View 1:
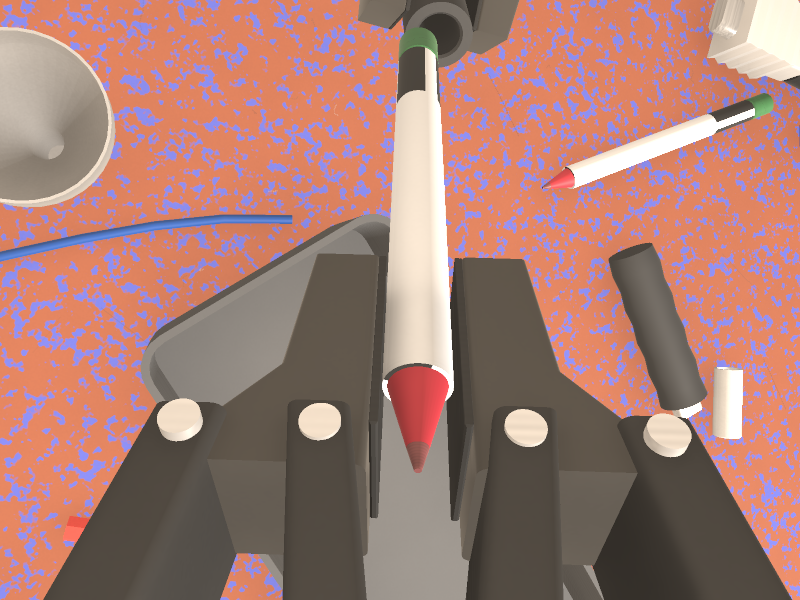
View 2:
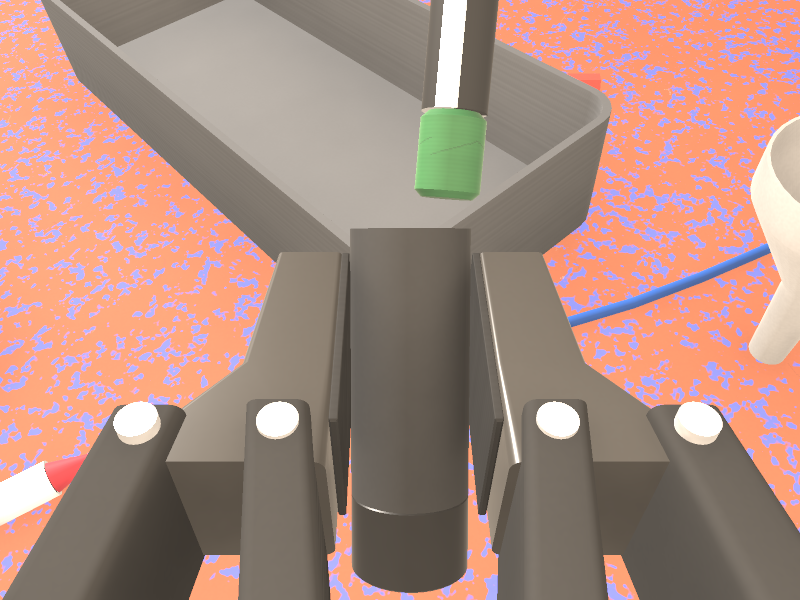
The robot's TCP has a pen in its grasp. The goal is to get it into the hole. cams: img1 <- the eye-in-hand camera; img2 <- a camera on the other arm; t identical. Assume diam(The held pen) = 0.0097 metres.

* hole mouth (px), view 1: (438, 36)
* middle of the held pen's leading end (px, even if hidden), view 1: (418, 44)
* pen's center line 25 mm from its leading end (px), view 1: (418, 90)
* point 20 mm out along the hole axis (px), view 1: (446, 74)
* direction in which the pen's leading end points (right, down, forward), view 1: [0.03, -0.68, 0.73]
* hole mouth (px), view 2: (410, 228)
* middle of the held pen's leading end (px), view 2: (446, 198)
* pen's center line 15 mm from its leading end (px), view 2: (455, 95)
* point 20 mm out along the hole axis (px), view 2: (410, 89)
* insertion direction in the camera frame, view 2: [0.00, 1.00, 0.08]
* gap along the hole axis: 5 mm
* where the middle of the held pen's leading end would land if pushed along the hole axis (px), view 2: (446, 229)
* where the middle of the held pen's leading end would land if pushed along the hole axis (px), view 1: (416, 36)

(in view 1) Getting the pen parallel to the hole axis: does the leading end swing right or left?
left

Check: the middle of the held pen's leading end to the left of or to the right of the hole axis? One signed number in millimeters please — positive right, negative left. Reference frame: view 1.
-6

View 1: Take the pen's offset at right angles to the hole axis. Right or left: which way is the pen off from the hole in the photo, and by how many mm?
Left, 6 mm

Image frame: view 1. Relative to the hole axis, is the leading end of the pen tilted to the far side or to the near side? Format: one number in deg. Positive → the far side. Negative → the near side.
4

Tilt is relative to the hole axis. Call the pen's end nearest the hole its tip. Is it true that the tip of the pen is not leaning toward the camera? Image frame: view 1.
Yes
